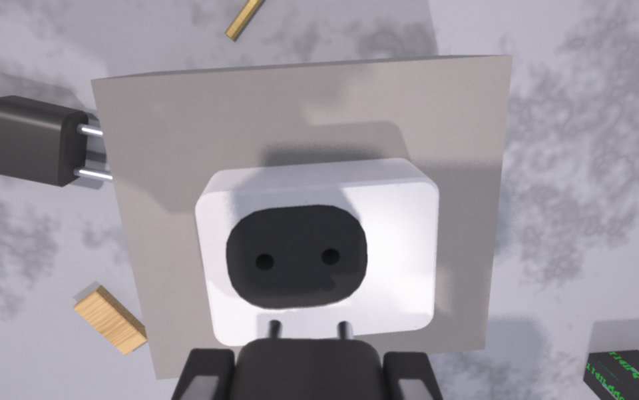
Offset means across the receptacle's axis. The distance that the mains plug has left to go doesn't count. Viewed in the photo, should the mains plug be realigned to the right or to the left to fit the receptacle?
Left
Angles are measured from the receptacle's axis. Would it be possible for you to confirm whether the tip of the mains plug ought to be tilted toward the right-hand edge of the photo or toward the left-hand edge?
It ought to be tilted toward the left-hand edge.
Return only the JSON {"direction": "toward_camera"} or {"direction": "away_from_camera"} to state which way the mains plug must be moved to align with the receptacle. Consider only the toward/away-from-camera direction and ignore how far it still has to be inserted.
{"direction": "toward_camera"}
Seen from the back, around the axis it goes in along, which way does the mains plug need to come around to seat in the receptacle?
Counterclockwise
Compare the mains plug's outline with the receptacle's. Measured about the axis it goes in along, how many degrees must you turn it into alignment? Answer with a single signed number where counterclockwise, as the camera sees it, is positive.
+4 degrees
